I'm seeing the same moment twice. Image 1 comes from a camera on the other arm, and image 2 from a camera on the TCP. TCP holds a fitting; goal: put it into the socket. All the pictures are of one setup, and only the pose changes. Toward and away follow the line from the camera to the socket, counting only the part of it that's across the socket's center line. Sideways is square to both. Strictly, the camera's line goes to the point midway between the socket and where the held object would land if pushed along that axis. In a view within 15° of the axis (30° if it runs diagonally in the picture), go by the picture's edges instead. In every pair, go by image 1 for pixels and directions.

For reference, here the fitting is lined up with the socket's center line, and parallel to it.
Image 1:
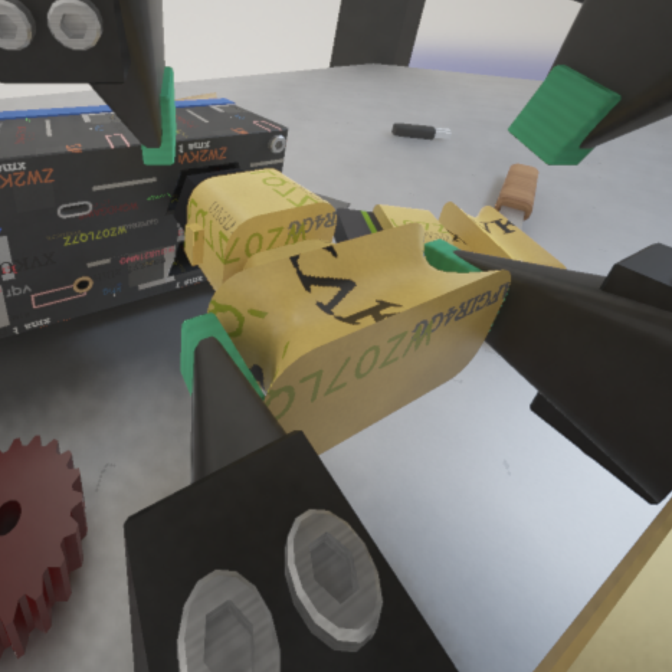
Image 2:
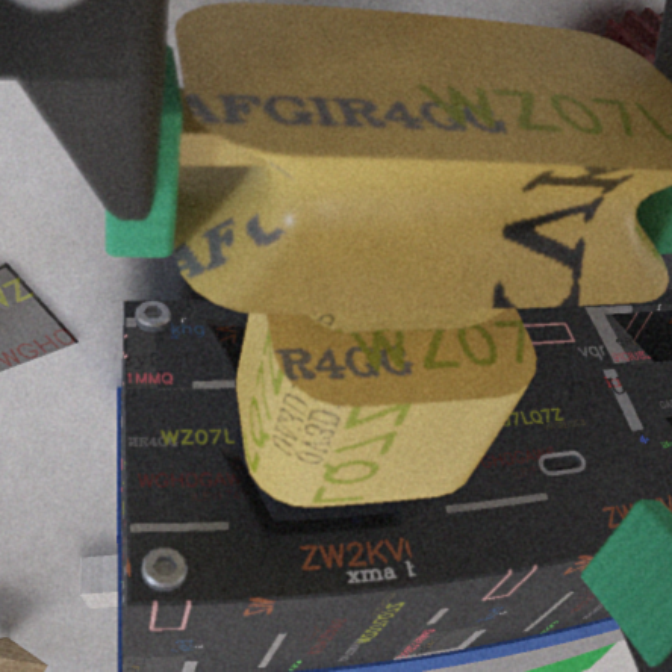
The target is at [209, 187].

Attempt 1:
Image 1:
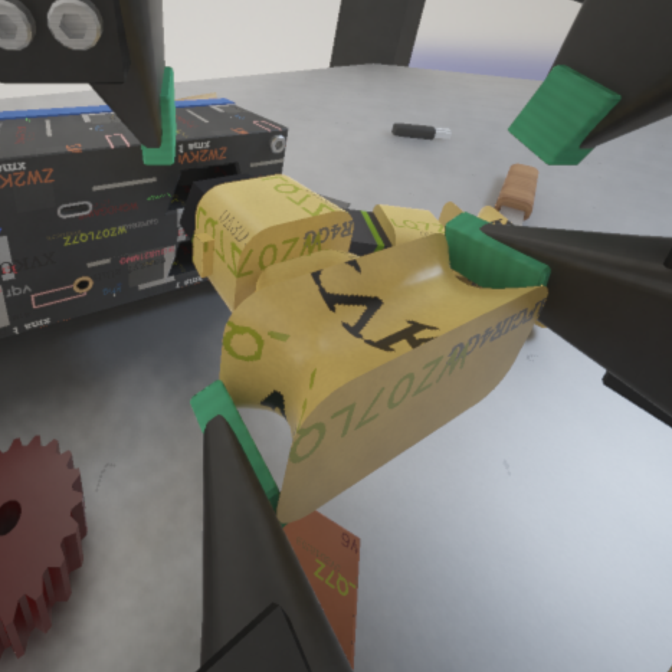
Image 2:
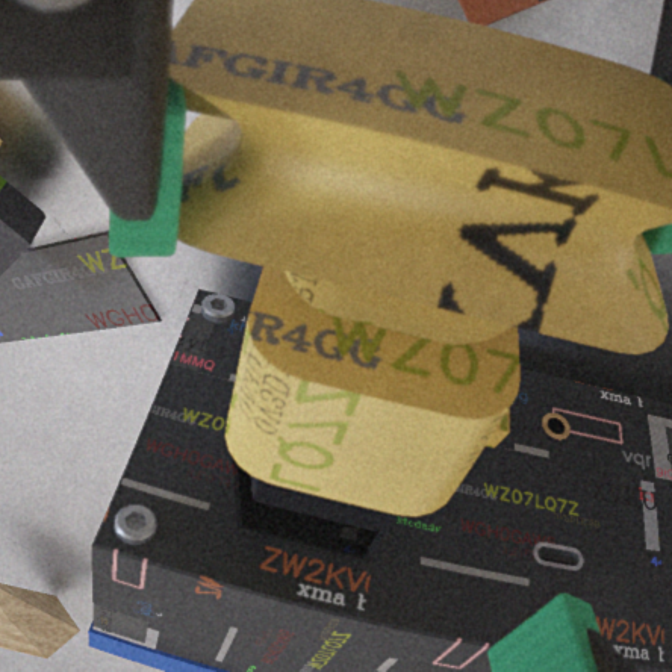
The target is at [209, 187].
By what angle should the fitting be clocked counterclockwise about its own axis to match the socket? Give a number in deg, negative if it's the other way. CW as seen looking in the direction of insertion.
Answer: 0.0
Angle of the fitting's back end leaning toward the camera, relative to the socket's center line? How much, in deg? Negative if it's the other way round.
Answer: 0.0
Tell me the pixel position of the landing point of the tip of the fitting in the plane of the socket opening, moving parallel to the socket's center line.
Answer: [209, 186]

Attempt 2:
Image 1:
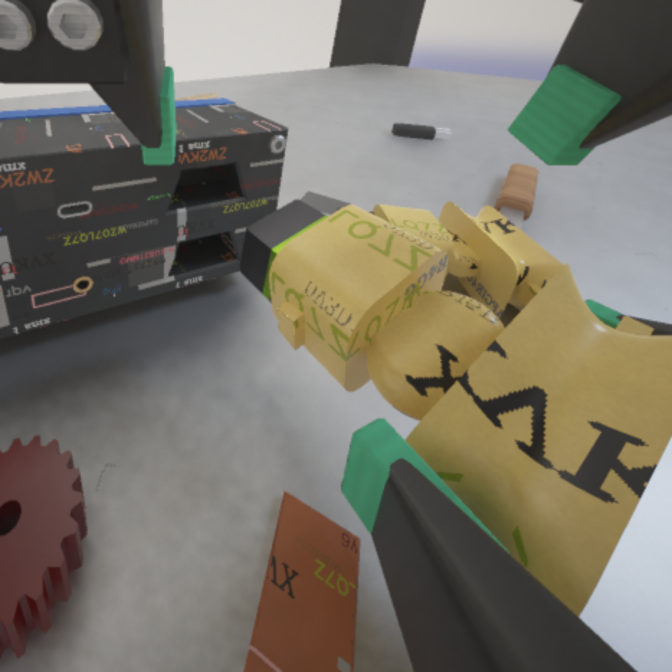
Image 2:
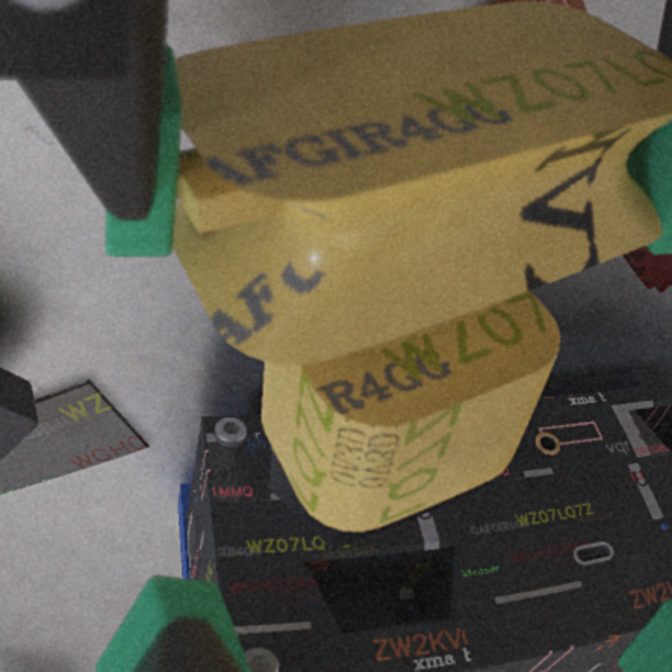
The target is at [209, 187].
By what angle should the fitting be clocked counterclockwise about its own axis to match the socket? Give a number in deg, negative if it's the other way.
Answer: -14.4
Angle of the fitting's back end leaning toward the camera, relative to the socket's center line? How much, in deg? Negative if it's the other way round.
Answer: -4.3
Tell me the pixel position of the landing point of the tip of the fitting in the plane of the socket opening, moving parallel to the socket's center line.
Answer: [233, 194]

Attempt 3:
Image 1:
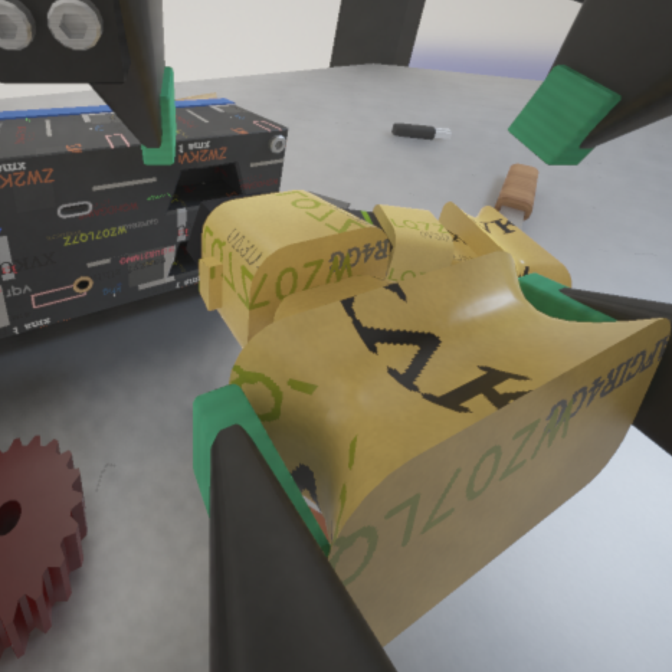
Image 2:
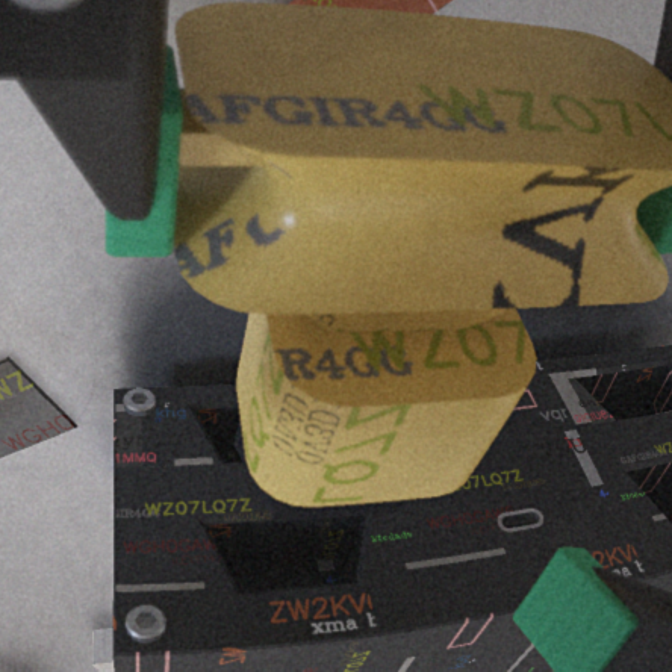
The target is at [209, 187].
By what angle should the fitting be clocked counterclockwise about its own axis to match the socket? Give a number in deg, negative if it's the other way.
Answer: 0.0
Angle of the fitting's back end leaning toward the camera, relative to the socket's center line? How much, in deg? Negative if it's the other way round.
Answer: 6.4
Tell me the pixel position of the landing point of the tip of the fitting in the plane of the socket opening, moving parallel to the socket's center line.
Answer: [202, 188]

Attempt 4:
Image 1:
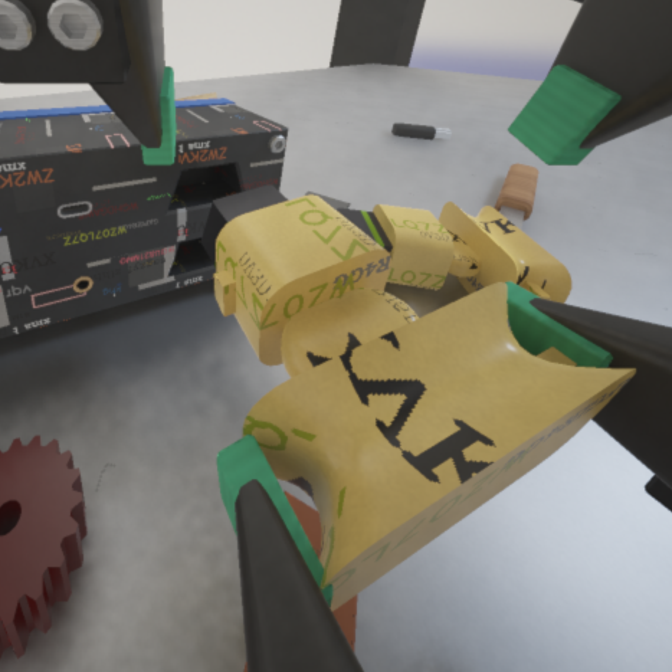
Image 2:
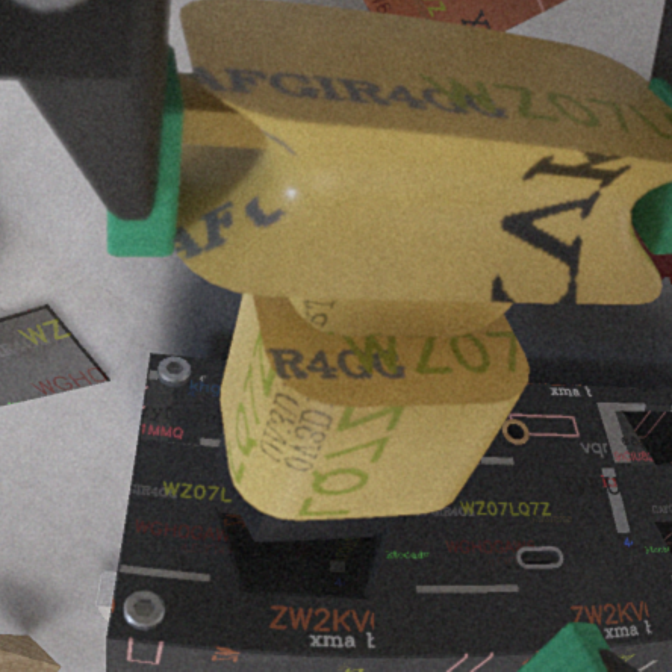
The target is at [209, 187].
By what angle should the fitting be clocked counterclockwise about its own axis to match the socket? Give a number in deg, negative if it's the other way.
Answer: -8.2
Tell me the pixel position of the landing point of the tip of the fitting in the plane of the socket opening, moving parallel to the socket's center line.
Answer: [217, 186]

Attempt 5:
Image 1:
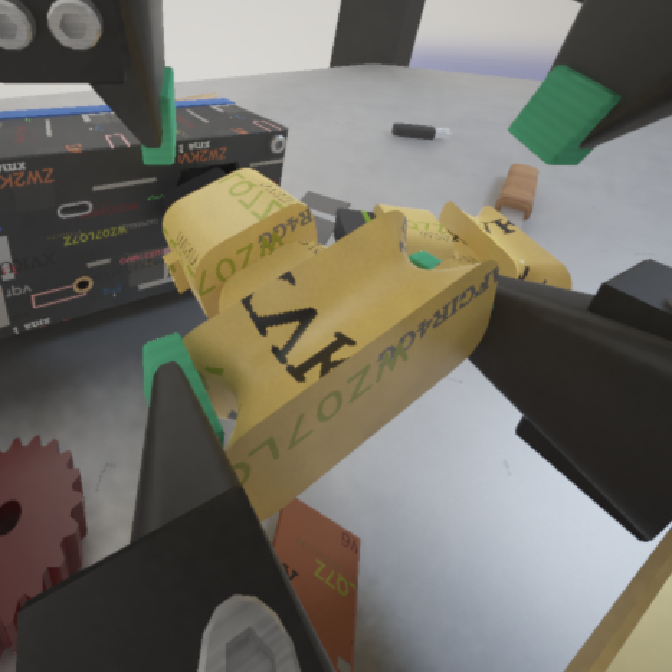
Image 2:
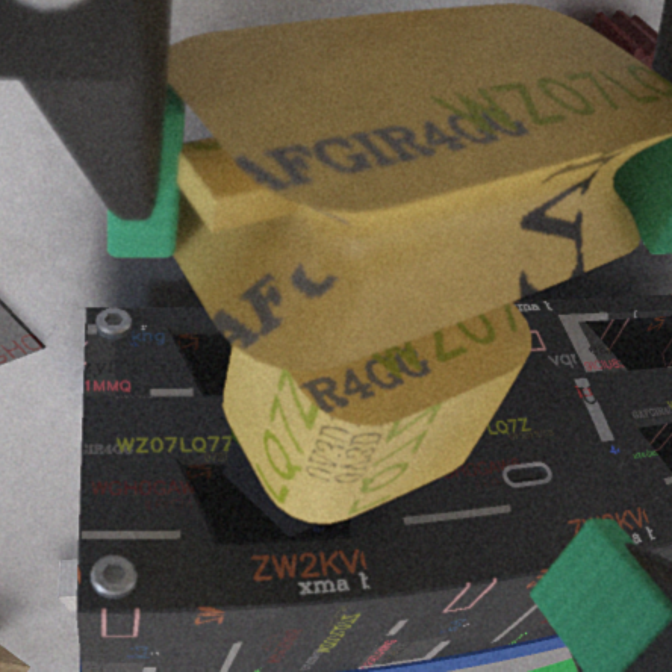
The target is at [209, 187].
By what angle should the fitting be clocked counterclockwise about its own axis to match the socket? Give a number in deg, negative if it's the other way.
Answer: -19.2
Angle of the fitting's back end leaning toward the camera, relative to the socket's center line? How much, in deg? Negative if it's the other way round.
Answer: 0.0
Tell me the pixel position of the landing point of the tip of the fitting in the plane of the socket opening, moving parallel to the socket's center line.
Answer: [192, 191]
